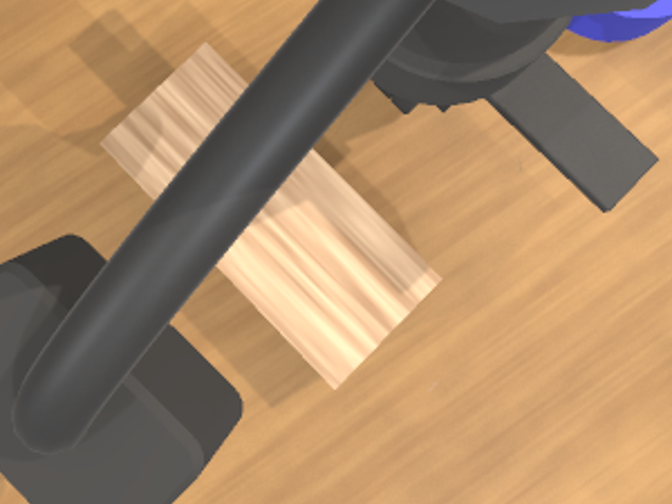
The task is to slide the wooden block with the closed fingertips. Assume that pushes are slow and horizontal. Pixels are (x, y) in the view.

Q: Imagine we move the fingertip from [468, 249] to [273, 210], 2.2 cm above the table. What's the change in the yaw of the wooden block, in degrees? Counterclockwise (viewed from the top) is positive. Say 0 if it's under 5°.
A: -9
